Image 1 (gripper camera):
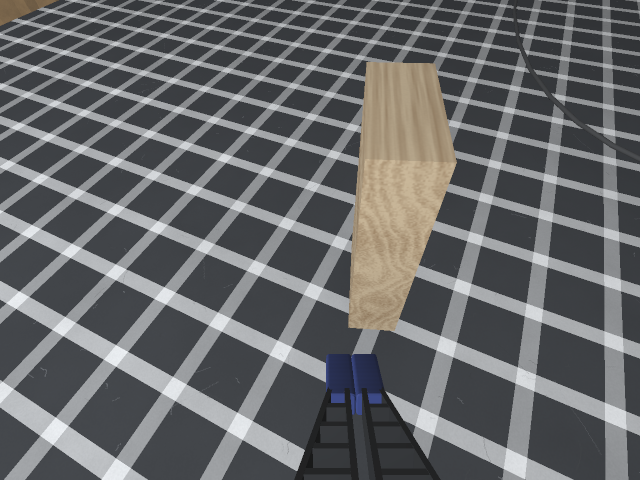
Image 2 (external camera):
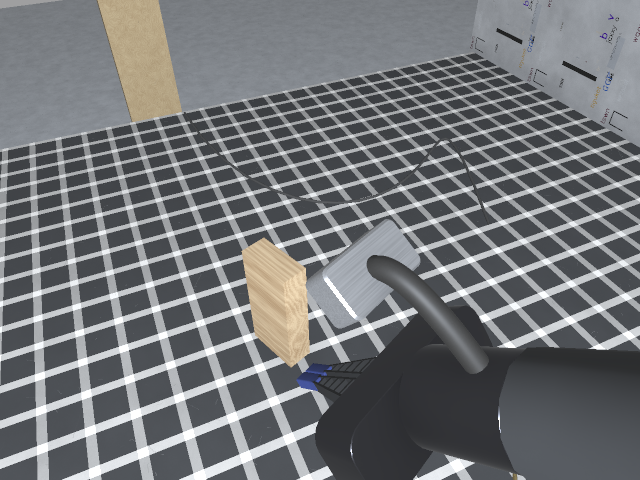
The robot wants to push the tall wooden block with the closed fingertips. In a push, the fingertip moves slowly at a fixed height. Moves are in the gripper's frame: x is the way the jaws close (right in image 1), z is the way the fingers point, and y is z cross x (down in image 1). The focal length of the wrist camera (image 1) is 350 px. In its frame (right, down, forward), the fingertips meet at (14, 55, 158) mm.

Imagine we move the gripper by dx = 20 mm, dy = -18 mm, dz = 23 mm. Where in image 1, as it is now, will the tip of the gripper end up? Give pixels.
(387, 304)

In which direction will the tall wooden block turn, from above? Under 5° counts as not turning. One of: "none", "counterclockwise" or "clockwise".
counterclockwise

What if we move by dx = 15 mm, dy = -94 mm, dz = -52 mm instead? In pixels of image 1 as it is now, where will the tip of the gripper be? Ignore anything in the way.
(430, 146)
